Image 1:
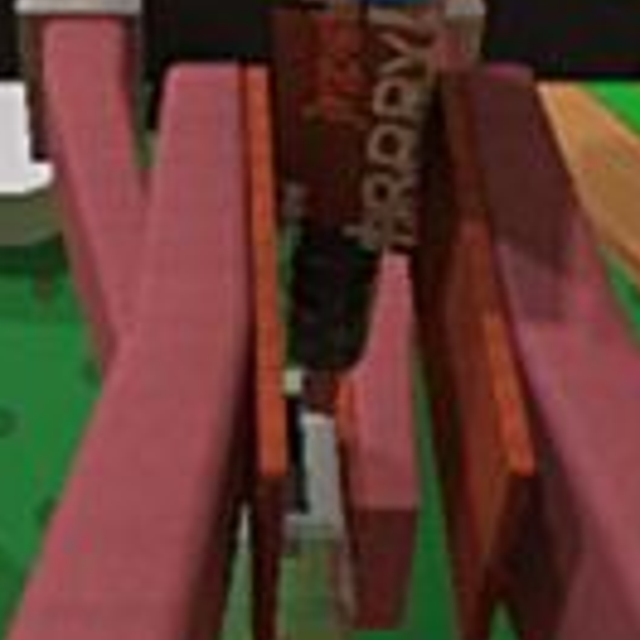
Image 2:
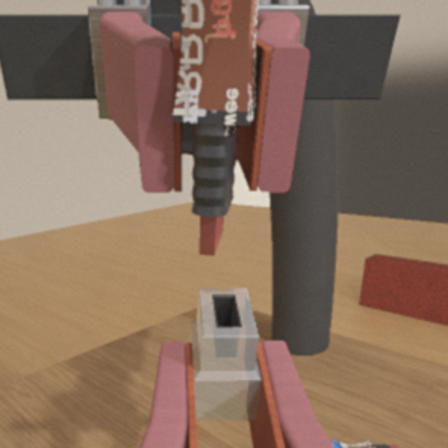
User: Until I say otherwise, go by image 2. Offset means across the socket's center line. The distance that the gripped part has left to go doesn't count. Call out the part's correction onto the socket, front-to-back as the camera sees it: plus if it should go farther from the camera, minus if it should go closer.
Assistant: -1.0 mm
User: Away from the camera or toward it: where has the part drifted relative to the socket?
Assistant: Away from it
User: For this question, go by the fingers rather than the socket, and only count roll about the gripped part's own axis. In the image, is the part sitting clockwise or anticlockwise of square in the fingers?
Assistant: clockwise
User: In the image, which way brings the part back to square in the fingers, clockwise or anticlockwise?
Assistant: anticlockwise
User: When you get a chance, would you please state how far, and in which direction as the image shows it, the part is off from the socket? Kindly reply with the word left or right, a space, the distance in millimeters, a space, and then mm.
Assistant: left 3.8 mm
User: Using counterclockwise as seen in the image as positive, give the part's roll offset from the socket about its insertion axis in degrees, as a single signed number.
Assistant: -14
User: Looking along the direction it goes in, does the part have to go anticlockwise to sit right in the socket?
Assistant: Yes
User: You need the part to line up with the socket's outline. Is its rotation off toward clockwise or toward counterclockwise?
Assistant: It's off toward clockwise.
